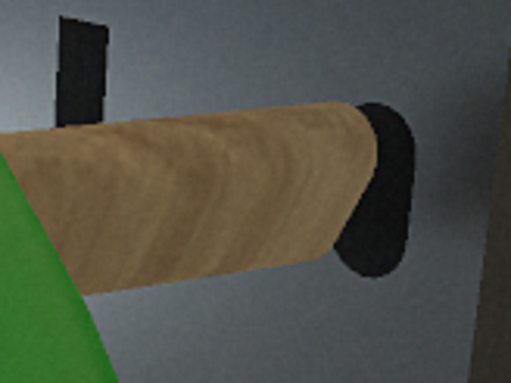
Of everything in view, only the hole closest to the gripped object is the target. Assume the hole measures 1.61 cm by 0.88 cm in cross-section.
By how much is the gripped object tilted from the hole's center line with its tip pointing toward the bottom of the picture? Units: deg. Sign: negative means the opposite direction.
1
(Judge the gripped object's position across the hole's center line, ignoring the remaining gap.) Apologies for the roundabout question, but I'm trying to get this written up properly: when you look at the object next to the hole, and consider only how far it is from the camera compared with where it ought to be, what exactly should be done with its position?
Move it farther from the camera
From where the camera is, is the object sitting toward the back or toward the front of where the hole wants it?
front
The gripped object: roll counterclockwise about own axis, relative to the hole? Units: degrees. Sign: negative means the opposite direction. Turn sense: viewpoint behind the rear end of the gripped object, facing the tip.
-25
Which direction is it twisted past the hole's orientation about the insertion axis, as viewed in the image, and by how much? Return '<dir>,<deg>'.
clockwise,25
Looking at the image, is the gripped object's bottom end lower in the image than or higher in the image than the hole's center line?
Higher
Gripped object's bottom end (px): (320, 182)
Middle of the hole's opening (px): (371, 190)
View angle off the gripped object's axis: 43 degrees
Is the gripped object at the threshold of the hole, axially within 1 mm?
No
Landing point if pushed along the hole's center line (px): (379, 173)
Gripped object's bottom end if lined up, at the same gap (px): (311, 200)
